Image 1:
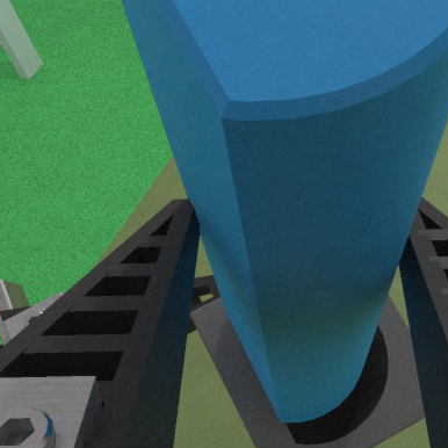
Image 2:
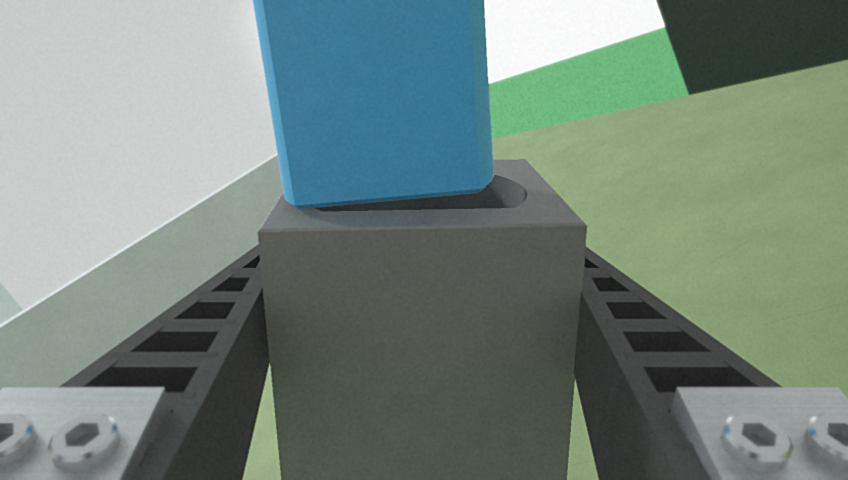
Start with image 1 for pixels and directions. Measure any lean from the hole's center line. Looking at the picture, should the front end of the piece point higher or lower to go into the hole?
higher
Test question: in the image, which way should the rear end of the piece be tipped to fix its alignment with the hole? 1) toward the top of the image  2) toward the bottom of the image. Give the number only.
2
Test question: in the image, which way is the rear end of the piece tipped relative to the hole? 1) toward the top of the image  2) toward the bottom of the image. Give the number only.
1
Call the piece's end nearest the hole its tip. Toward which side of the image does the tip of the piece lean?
Right
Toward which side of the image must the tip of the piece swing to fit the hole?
Left
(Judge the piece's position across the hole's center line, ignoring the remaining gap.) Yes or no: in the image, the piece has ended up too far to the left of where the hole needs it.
Yes
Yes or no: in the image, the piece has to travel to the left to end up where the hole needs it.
No
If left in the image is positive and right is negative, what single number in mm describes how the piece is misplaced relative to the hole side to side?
+4.1 mm
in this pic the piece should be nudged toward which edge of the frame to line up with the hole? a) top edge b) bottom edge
b
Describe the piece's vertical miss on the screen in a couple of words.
Too far up
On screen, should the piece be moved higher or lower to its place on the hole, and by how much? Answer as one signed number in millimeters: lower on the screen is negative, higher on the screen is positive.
-2.9 mm
